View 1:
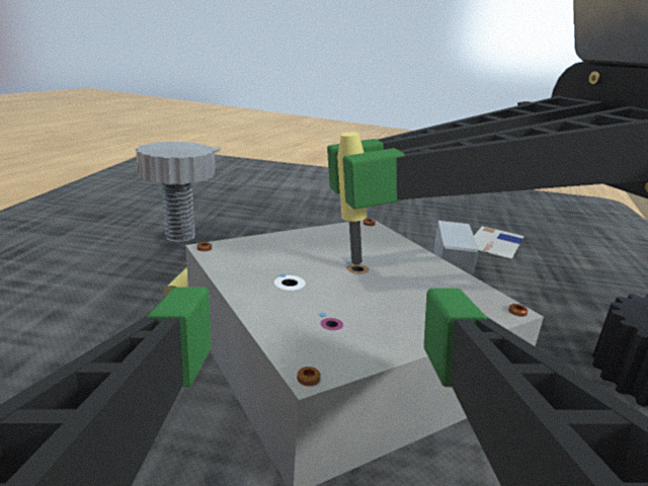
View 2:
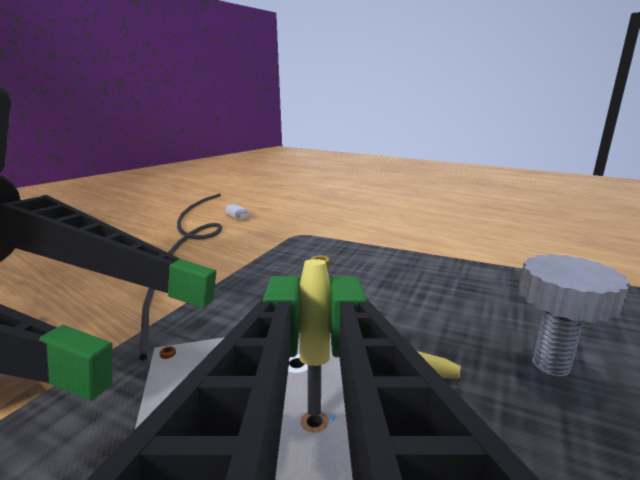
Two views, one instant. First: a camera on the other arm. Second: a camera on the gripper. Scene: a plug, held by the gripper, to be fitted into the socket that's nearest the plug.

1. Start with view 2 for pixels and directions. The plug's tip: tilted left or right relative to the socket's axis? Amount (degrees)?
Left, 1°
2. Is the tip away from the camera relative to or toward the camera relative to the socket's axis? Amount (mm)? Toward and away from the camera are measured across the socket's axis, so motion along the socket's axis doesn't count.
Away, 1 mm
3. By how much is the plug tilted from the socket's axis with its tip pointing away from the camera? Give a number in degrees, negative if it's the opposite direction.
-8
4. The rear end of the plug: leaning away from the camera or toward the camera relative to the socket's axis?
Away
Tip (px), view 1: (356, 263)
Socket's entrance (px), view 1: (357, 268)
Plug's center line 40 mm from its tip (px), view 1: (350, 153)
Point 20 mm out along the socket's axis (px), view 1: (363, 216)
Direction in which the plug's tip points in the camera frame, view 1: [0.08, 0.91, 0.41]
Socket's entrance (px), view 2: (314, 421)
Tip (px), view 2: (314, 413)
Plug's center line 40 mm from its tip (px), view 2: (315, 284)
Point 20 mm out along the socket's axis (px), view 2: (313, 365)
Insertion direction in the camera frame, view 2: [0.01, 0.94, 0.35]
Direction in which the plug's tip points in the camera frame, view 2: [-0.01, 0.98, 0.21]
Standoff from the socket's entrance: 2 mm
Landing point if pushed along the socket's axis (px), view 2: (314, 419)
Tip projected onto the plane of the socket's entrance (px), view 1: (356, 269)
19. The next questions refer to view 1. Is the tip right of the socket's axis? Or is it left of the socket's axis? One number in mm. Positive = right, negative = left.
-1
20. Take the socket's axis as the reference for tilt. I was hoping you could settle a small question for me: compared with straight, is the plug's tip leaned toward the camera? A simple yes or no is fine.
No
